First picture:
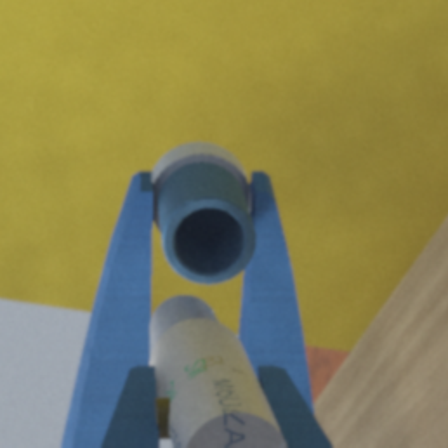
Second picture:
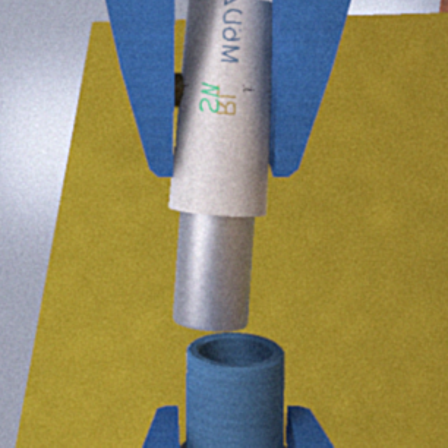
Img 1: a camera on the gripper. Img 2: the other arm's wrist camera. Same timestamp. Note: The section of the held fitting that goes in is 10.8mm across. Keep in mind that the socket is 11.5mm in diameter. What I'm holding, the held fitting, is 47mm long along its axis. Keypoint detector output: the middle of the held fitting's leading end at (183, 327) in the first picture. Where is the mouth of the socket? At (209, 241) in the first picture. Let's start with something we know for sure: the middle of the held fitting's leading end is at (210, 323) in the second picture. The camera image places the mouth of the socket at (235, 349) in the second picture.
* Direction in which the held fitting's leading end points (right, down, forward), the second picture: [-0.07, 1.00, -0.04]
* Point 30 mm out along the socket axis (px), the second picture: (236, 159)
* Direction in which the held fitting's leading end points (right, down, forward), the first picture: [-0.06, -0.06, 1.00]
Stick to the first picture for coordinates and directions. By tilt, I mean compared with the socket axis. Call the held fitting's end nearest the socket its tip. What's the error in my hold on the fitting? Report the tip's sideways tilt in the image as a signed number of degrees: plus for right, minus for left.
-5°
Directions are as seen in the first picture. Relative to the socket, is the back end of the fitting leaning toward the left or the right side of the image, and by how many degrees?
Toward the right side, 5 degrees
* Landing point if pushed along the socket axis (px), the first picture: (180, 304)
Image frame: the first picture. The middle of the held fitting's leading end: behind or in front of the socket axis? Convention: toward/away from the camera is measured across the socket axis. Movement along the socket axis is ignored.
Behind
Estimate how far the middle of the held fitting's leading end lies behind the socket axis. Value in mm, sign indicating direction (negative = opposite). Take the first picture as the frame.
9.9
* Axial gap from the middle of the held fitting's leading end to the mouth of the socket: 8.1 mm
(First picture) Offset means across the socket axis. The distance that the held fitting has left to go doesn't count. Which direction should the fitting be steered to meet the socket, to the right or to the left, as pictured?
It should be steered to the right.
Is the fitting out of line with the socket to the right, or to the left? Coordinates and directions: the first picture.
left
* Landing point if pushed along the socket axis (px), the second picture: (209, 377)
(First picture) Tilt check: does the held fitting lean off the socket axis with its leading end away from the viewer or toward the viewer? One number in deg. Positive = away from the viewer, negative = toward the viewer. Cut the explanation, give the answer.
7
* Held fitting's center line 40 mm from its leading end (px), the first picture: (226, 440)
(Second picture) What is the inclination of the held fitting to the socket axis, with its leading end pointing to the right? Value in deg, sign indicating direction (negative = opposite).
-3
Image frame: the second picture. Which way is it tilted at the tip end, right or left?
left
